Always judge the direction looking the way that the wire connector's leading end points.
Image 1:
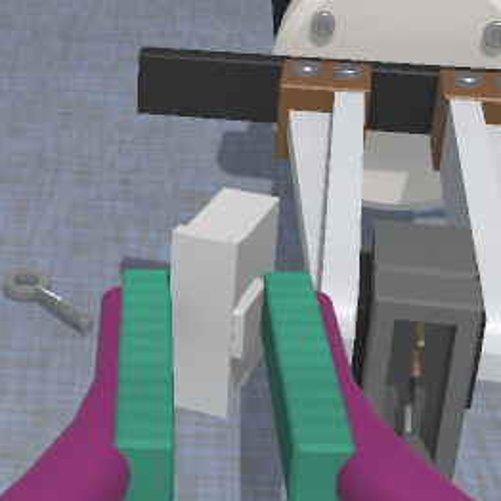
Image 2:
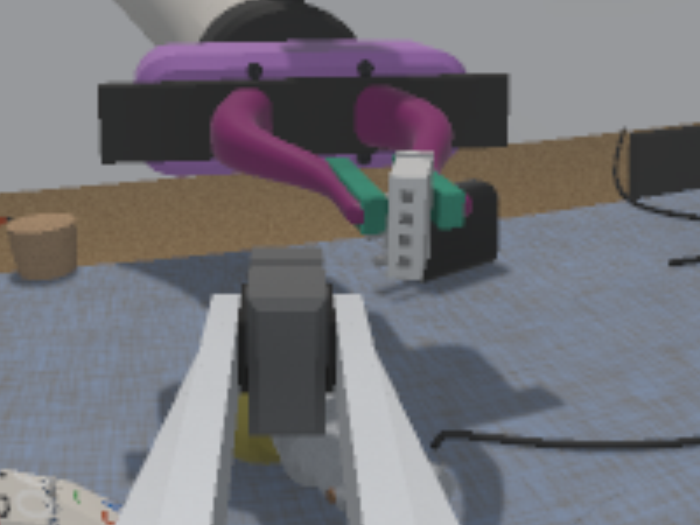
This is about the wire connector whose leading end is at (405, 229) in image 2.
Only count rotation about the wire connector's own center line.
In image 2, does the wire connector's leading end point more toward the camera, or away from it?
toward
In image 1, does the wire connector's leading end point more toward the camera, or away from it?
away
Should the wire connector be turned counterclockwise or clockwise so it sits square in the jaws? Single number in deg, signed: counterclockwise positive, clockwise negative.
0
